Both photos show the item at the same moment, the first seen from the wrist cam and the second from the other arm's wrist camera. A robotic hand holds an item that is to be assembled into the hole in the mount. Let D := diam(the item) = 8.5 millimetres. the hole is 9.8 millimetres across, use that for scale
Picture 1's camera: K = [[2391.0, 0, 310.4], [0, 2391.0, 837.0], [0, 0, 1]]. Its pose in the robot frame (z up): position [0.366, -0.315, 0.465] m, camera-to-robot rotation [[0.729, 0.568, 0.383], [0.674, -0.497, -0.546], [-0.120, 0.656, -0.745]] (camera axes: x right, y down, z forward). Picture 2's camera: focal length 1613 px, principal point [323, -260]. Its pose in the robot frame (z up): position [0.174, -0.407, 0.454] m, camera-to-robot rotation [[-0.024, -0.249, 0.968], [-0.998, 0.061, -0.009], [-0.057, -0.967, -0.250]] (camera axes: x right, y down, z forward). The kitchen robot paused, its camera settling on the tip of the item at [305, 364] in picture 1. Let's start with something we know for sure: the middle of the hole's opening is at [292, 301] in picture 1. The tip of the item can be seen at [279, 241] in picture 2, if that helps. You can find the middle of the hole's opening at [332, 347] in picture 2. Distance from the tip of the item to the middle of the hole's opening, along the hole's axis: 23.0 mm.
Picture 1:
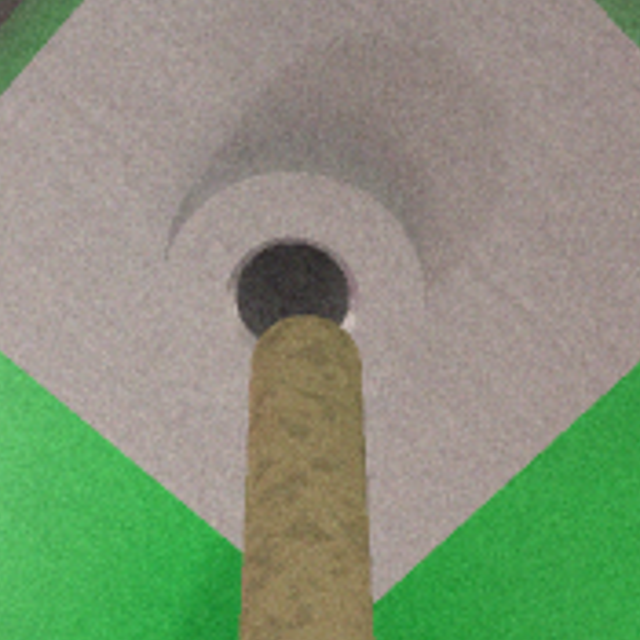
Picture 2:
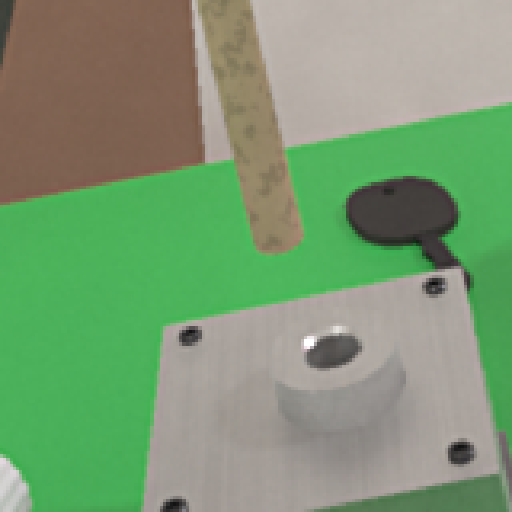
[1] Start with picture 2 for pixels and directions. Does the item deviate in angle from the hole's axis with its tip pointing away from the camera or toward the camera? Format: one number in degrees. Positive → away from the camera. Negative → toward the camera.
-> -1.8
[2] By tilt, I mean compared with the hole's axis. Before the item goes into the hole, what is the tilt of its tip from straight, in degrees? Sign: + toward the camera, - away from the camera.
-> +1.8°
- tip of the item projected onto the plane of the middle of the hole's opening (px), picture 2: [308, 358]
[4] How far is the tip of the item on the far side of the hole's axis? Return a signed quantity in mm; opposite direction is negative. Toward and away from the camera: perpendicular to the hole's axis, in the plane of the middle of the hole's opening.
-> -1
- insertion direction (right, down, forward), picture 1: [0.02, -0.57, 0.82]
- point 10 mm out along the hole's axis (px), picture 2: [319, 297]
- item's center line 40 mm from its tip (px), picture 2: [228, 22]
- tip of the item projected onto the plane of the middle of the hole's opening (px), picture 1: [310, 252]
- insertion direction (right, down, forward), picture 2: [0.21, 0.95, 0.25]
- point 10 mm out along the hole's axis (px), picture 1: [290, 348]
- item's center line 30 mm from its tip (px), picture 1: [306, 563]
